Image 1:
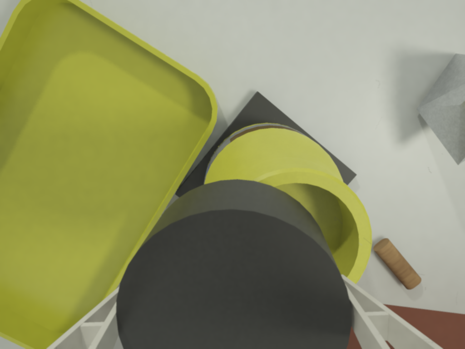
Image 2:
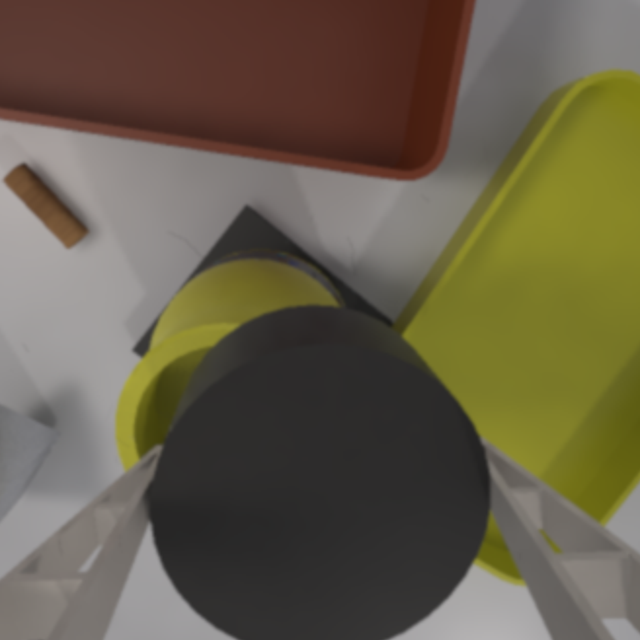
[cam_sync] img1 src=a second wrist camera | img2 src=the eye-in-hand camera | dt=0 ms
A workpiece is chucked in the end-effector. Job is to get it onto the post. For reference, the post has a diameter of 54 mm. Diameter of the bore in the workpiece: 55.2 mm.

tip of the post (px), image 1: (294, 246)
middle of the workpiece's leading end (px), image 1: (236, 268)
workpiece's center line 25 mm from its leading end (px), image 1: (232, 311)
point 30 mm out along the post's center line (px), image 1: (314, 291)
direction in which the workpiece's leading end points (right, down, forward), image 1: [0.05, -0.23, 0.97]
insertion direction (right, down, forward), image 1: [-0.03, -0.22, 0.97]
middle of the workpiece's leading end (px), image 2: (311, 434)
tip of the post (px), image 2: (228, 435)
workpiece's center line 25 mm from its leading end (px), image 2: (321, 494)
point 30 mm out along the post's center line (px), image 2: (204, 506)
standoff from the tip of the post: 7.6 mm
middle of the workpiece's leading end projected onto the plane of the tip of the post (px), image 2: (312, 420)
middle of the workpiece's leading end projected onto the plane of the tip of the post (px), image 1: (235, 258)
